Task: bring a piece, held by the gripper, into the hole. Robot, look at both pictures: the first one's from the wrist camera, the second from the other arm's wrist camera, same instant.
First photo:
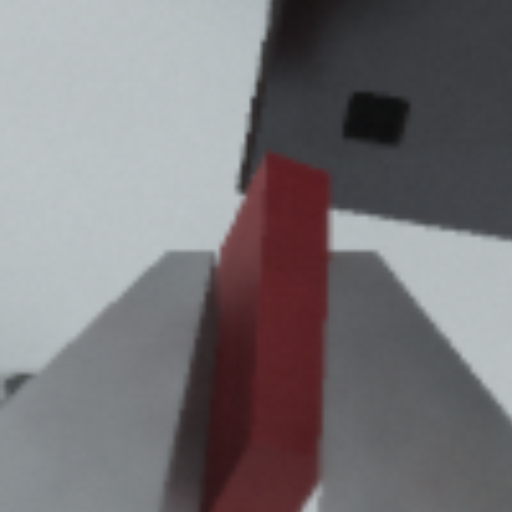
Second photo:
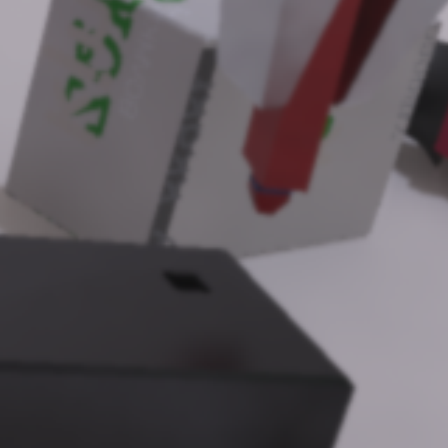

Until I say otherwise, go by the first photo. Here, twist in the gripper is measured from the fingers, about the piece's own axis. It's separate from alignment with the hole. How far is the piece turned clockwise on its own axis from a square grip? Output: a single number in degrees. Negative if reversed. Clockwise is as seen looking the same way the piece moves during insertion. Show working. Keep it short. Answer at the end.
Across its tip, its midline runs from (264, 171) to (287, 179)
Square in the fingers, that would run from (263, 175) to (288, 175)
So it's rolled about 23° clockwise
=> 23

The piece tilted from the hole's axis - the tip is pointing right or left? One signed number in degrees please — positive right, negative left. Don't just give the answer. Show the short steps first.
Tip at (276, 175)
30 mm back along its center line: (265, 419)
If it were straight, that would be at (243, 416)
The difference has a component of 21.6 px right
At about 14.18 px/mm, that's 21.6 / 14.18 = 1.5 mm
Its back end leans asin(1.5 / 30) = 3° that way, so its tip points left
=> -3

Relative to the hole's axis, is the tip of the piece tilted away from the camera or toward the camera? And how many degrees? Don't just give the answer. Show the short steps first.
If it were straight, the piece would be seen about 35° from end-on
It's seen about 35° from end-on
Its back end leans 35 - 35 = 0°
=> 0°
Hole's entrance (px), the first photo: (375, 120)
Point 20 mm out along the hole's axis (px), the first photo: (369, 255)
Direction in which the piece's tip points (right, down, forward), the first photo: [-0.02, -0.48, 0.87]
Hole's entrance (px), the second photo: (187, 281)
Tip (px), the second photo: (263, 211)
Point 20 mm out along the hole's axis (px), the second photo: (232, 130)
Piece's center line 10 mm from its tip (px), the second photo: (283, 135)
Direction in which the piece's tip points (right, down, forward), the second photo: [-0.12, 0.87, 0.47]
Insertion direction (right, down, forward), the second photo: [-0.17, 0.87, 0.46]
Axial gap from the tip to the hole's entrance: 9.5 mm
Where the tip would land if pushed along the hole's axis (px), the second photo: (241, 280)
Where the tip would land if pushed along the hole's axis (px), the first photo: (284, 115)
